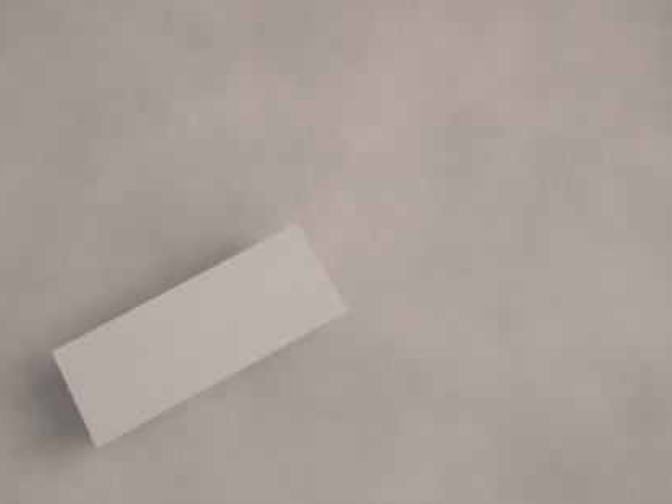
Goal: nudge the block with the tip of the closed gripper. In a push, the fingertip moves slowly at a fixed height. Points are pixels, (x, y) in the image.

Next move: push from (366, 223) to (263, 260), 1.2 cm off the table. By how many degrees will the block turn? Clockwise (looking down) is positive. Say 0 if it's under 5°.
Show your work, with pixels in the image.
In the image, it goes mostly left.
The center of mass is at (202, 335).
The push's line passes above the center of mass.
Pushing left, above the center of mass, turns it counterclockwise.
Answer: -9
